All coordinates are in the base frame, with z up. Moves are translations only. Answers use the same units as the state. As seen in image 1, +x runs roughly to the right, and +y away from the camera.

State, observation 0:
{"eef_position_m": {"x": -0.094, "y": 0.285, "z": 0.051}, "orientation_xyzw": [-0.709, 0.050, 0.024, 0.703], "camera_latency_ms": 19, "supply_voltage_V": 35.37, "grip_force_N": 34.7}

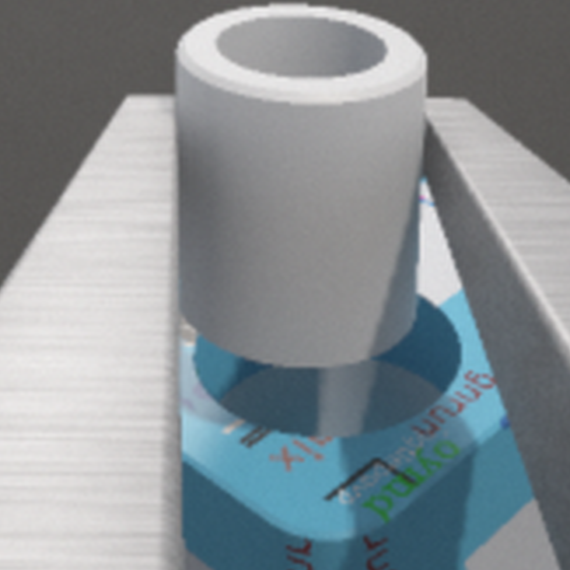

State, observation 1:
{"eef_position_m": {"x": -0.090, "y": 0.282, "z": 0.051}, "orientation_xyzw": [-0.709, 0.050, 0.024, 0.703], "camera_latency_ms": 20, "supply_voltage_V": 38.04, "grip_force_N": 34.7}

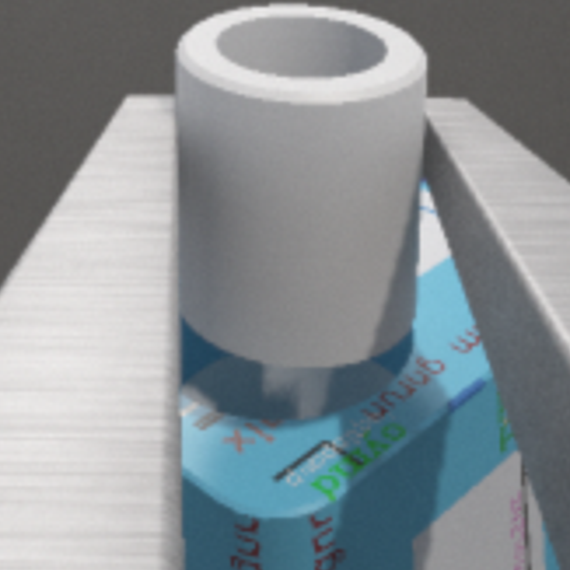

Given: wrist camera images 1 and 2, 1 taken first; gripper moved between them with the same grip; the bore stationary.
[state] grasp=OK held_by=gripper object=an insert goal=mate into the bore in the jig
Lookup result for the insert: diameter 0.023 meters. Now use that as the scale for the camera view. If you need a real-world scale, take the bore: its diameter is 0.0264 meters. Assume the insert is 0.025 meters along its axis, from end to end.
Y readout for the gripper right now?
0.282

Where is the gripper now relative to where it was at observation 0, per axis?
{"x": 0.004, "y": -0.003, "z": 0.000}
